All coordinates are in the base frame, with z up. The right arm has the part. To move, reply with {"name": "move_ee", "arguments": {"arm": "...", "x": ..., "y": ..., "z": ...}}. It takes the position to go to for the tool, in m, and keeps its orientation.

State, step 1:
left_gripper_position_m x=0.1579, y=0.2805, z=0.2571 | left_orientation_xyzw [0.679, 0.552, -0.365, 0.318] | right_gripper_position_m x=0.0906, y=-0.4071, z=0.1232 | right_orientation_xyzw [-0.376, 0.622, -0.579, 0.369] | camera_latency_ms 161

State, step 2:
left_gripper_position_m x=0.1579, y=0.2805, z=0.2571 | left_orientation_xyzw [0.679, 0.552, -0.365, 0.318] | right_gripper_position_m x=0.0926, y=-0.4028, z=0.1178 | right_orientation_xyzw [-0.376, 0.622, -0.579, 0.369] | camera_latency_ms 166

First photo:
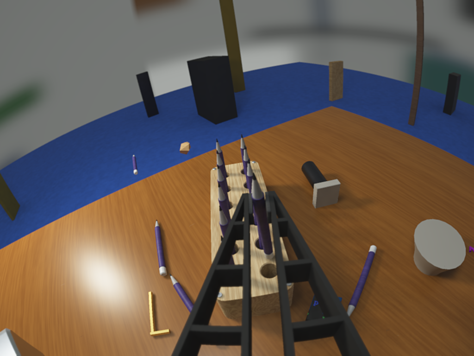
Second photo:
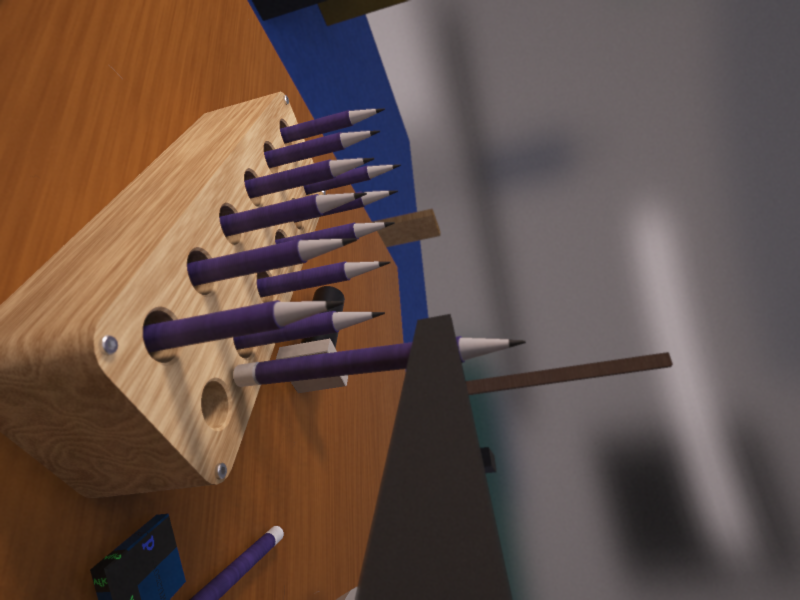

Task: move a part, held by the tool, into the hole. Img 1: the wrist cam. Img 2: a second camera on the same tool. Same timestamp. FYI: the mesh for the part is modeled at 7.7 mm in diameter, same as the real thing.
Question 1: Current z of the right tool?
0.1178

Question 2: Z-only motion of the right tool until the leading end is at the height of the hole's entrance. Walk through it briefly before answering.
Now at x=0.0926, y=-0.4028, z=0.1178
Move by x=0.0000, y=0.0000, z=-0.0018
x: 0.0926 + 0.0000 = 0.0926
y: -0.4028 + 0.0000 = -0.4028
z: 0.1178 - 0.0018 = 0.1160
Final answer: {"name": "move_ee", "arguments": {"arm": "right", "x": 0.0926, "y": -0.4028, "z": 0.1160}}
